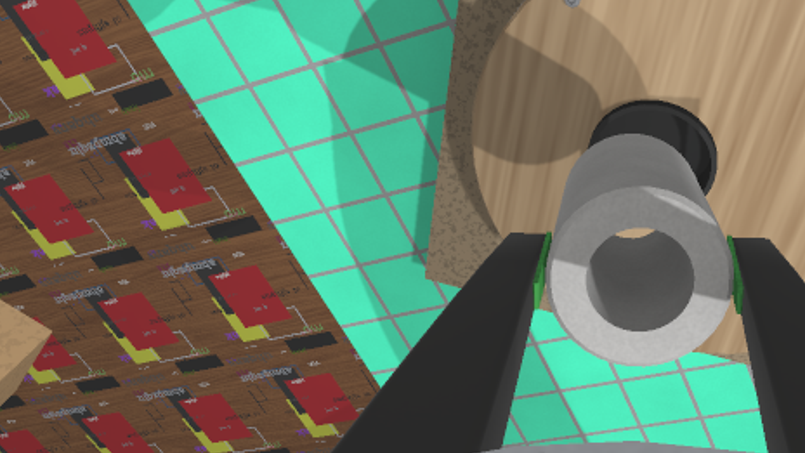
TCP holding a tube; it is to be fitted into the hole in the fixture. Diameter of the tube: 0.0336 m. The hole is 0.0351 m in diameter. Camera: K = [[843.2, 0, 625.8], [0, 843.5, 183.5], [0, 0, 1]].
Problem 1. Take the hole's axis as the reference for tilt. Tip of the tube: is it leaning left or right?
Left.
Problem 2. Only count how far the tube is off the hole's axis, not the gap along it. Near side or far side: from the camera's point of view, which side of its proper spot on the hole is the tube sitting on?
Near side
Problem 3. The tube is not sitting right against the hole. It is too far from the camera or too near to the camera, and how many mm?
Too near to the camera, by 11 mm.
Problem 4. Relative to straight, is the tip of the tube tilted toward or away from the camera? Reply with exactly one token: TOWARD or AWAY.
AWAY
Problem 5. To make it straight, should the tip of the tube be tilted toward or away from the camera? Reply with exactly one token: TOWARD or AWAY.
TOWARD
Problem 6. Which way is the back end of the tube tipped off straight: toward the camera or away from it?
The back end is tipped toward the camera.
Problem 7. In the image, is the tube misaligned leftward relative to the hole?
Yes
